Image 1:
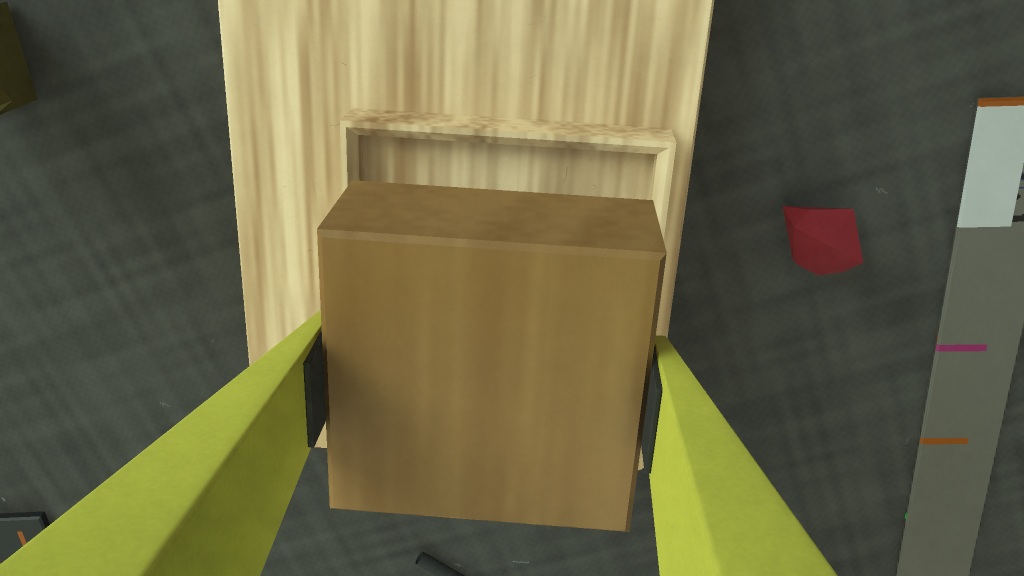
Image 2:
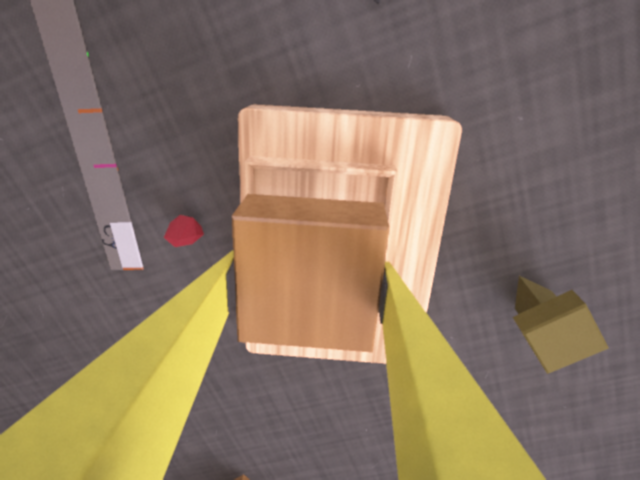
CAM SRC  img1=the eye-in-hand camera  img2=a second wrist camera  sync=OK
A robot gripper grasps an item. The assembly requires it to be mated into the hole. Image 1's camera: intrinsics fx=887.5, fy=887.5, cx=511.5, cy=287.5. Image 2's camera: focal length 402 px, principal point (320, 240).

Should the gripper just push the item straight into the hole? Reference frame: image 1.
Yes. It's lined up and straight, so slide it straight in.
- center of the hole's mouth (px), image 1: (499, 284)
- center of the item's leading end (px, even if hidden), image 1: (495, 322)
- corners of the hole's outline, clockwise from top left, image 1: (356, 137), (658, 157), (626, 414), (362, 395)
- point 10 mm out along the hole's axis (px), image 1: (496, 305)
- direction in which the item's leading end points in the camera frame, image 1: [0.06, -0.42, 0.91]
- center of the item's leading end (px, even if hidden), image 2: (312, 257)
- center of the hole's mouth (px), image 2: (317, 236)
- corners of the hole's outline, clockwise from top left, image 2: (252, 169), (389, 178), (374, 295), (254, 286)
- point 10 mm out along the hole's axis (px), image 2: (315, 245)
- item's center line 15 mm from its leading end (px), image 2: (309, 275)
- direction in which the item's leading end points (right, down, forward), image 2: [0.06, -0.42, 0.91]
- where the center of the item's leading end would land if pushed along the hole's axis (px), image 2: (315, 238)
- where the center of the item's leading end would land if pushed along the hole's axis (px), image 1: (502, 280)
